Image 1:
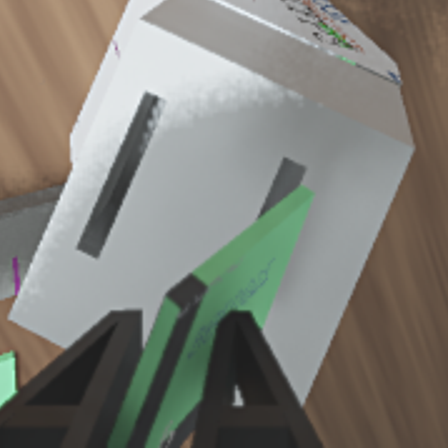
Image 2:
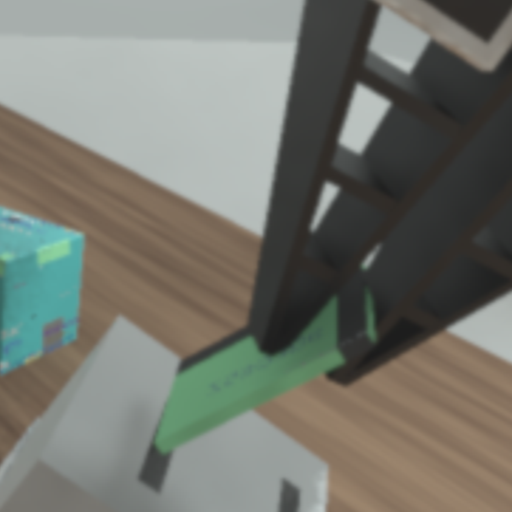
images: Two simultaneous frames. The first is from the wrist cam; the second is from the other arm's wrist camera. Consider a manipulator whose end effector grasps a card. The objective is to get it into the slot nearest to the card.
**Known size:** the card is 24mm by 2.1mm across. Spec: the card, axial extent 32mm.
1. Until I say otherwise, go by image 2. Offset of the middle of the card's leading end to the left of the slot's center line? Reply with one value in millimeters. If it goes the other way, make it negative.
2.6

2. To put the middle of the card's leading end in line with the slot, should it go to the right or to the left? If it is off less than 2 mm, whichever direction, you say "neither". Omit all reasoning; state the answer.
right

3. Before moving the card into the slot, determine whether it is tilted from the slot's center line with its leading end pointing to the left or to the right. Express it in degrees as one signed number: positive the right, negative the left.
-21.1

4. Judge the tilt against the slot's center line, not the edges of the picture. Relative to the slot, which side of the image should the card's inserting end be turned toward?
Right

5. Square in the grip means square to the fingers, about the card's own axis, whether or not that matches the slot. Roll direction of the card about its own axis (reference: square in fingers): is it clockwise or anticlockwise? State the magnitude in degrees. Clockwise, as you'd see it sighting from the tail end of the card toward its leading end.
23.6 degrees clockwise

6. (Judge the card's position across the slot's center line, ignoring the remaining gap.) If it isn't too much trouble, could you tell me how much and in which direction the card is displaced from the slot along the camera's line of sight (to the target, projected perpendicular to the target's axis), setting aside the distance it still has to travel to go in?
1.5 mm toward the camera

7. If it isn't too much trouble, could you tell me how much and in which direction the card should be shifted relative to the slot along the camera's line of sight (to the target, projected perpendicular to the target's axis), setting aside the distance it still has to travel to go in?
1.5 mm away from the camera

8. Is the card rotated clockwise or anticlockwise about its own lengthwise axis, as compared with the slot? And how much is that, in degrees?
2.4 degrees anticlockwise

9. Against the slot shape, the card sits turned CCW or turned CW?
CCW
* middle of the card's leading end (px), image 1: [276, 272]
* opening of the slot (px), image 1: [260, 243]
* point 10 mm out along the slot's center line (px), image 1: [250, 289]
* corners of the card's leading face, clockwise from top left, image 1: [302, 184], [315, 192], [250, 362], [237, 351]
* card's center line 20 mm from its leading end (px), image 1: [196, 354]
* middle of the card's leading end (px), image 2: [170, 404]
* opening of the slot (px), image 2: [164, 441]
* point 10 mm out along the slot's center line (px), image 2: [204, 393]
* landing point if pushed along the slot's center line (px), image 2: [147, 433]
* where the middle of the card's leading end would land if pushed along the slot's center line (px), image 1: [280, 245]

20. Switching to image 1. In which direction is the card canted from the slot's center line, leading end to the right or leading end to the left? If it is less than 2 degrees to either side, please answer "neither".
right

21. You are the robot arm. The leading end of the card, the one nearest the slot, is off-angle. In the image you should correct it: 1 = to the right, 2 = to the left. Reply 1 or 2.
2

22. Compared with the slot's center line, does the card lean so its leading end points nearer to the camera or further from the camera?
further
